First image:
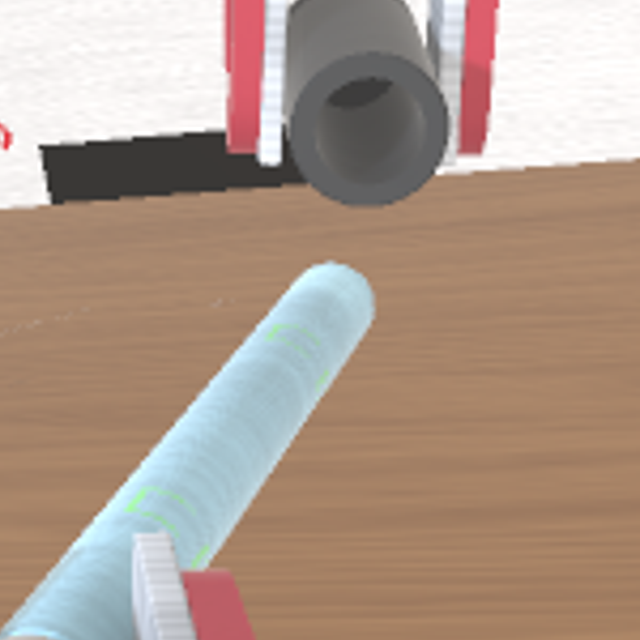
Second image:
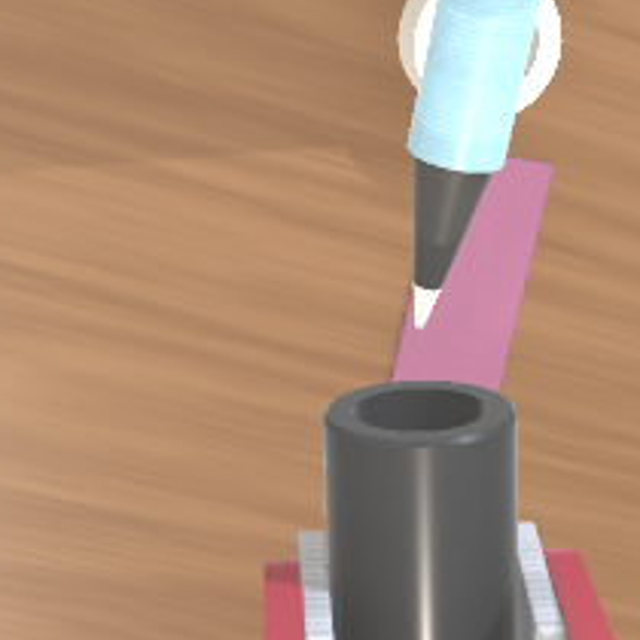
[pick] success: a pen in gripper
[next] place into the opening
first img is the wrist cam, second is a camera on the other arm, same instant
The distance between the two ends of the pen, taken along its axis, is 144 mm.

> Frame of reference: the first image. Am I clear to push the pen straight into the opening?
No. Tilt the pen's back end 10° right and 9° away from the camera, pivoting on its leading end. Shift the pen 4.6 mm right and 12.5 mm towards the camera. Then push it straight in.
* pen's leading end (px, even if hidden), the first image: x=353, y=276
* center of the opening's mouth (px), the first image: x=369, y=131
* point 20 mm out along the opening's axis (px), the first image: x=385, y=188
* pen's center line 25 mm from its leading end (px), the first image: x=314, y=328
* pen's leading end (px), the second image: x=418, y=326
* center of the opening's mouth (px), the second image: x=419, y=409
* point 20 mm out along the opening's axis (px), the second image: x=415, y=150
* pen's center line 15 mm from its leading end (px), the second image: x=456, y=151
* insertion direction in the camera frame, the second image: [0.04, 0.93, 0.37]
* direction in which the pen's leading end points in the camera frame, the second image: [-0.17, 0.87, 0.46]
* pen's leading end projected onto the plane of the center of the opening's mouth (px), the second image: x=419, y=356
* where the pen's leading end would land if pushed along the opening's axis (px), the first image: x=352, y=268
